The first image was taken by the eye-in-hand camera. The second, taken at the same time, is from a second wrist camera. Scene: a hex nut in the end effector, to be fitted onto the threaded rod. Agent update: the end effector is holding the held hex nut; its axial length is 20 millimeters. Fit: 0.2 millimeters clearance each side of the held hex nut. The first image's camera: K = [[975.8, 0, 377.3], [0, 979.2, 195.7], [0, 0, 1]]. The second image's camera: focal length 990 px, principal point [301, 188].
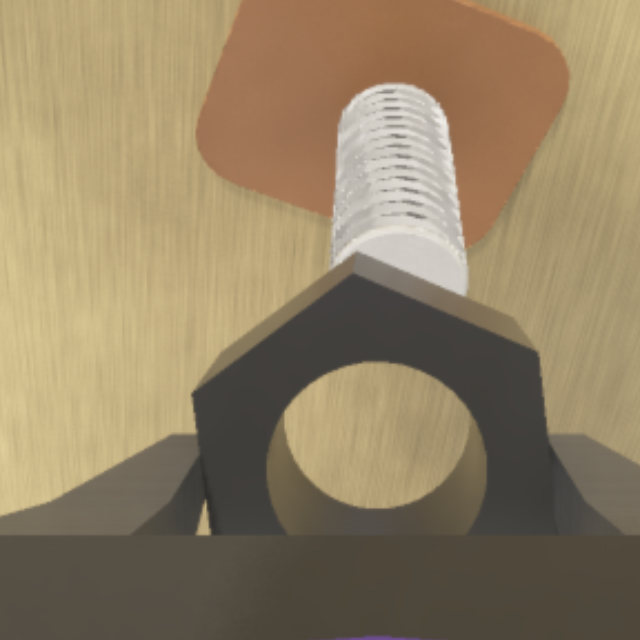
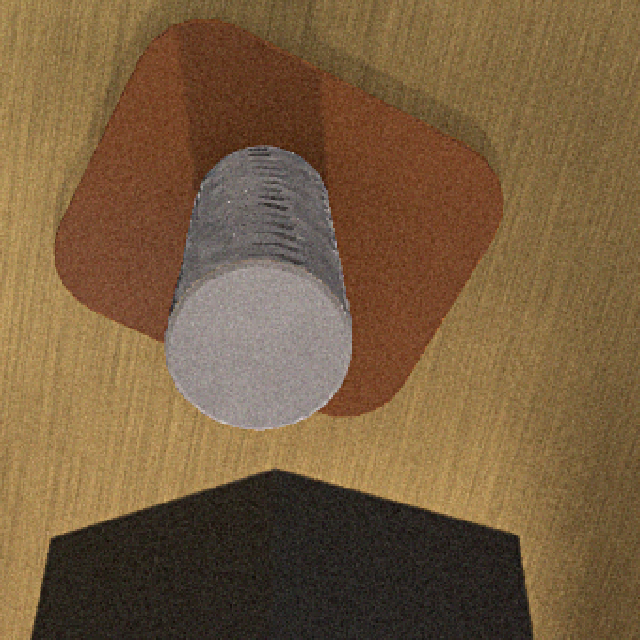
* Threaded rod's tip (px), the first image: [398, 287]
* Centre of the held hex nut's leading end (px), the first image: [377, 417]
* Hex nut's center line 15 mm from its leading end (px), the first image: [376, 455]
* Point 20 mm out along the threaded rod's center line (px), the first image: [400, 369]
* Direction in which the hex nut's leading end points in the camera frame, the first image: [0.00, -0.06, 1.00]
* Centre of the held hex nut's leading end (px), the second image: [288, 589]
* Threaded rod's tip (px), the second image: [259, 349]
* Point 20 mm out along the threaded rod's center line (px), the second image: [256, 437]
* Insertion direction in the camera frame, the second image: [-0.03, -0.30, 0.95]
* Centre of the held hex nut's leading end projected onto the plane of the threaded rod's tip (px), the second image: [284, 393]
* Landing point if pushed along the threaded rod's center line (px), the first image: [377, 259]
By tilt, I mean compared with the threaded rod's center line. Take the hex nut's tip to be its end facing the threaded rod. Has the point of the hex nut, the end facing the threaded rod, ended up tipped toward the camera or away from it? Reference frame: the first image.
Away from it
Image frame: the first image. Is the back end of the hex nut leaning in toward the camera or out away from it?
toward
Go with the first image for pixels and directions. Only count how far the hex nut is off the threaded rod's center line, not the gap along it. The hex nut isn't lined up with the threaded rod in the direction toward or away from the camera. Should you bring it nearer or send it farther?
Farther
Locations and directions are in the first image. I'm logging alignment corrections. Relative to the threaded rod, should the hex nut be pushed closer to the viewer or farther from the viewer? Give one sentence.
It should be pushed farther from the viewer.
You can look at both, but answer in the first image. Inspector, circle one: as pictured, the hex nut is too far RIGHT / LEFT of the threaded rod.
Left
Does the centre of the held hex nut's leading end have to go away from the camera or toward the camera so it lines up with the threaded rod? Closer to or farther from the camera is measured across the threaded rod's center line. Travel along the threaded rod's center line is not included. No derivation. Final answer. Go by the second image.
Toward
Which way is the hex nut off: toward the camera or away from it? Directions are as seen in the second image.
Away from the camera, 6.0 mm.
